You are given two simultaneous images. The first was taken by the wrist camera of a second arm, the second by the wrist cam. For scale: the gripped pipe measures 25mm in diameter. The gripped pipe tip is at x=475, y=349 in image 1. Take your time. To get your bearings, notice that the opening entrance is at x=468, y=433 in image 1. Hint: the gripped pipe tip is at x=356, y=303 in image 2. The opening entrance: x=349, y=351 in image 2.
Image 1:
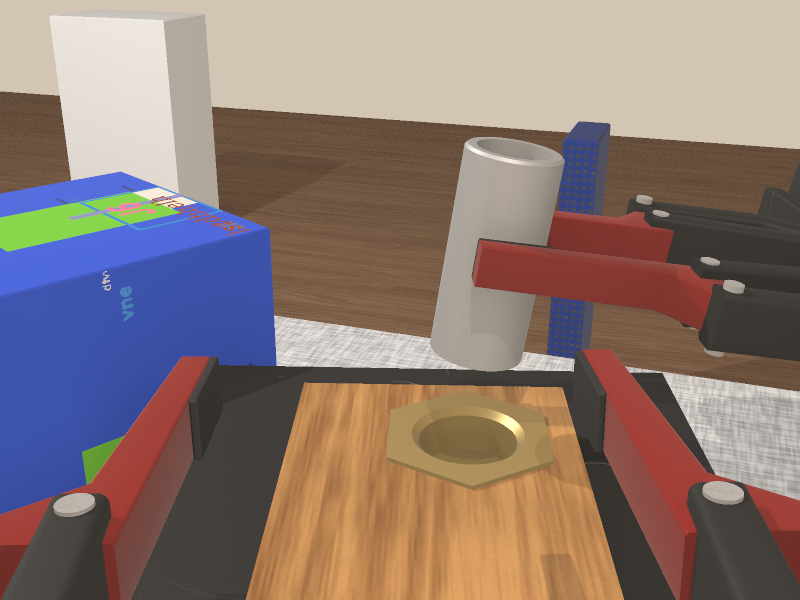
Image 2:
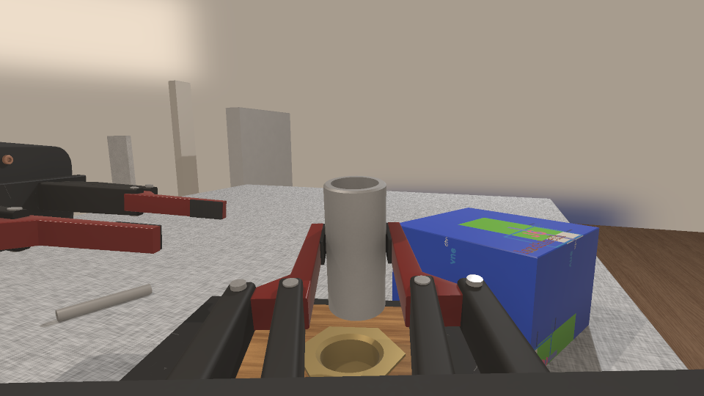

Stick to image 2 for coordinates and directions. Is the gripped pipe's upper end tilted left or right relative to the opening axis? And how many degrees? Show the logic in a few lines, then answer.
Tip at x=356, y=303
50 mm back along its center line: x=355, y=195
If it were straight, that would be at x=356, y=191
The difference has a component of 1.4 px left
At about 2.43 px/mm, that's 1.4 / 2.43 = 0.6 mm
Its upper end leans asin(0.6 / 50) = 1° that way, so its tip points right
Answer: 1° left
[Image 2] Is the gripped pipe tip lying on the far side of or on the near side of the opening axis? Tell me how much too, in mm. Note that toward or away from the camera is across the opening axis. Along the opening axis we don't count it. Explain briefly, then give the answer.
Image 2: tip at x=356, y=303, opening at x=349, y=351
Image 1: tip at x=475, y=349, opening at x=468, y=433
Let g be the gap along the axis, d the offset away from image 2's camera, and s the offset to the right in image 2
s ≈ 3.4 mm
In image 2 it looks 19.5 mm out along the axis: 0.85 g + 0.53 d - 0.01 s = 19.5
In image 1 it looks 1.1 mm across the axis (right is positive): -0.99 d - 0.15 s = 1.1
Solving: g = 24.0 mm, d = -1.6 mm
Answer: 1.6 mm to the near side
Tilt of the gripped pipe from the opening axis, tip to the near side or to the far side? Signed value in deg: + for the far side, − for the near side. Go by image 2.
8
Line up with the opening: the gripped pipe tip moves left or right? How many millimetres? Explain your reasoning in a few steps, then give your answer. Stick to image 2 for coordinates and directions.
Tip at x=356, y=303, opening at x=349, y=351
Gap along the axis ≈ 24.1 mm
Pushed straight in, it lands at x=357, y=353
Its miss has a component of 7.5 px right
Scale that way ≈ 2.19 px/mm
Offset = 7.5 / 2.19 = 3.4 mm
Answer: 3.4 mm left
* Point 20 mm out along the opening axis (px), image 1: x=470, y=368
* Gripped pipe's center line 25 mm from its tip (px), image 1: x=492, y=263
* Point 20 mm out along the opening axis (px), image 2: x=349, y=310
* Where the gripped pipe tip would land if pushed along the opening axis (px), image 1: x=472, y=427
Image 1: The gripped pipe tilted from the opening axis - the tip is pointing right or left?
Left
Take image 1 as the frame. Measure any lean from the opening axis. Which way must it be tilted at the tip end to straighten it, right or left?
right
